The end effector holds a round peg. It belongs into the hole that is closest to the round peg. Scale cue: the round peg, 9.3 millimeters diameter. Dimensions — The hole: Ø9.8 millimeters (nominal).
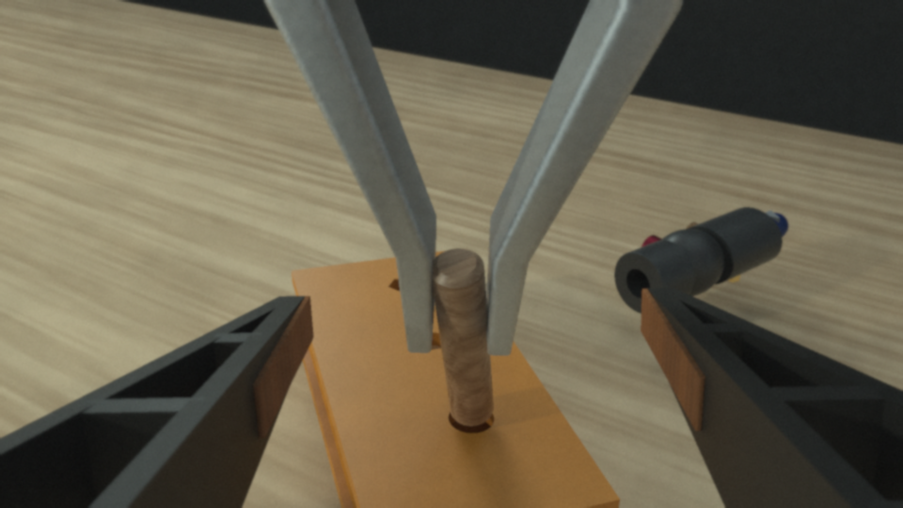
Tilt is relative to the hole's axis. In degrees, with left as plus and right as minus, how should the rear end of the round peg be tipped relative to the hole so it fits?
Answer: -5°
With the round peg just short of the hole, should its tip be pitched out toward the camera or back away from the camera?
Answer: Out toward the camera
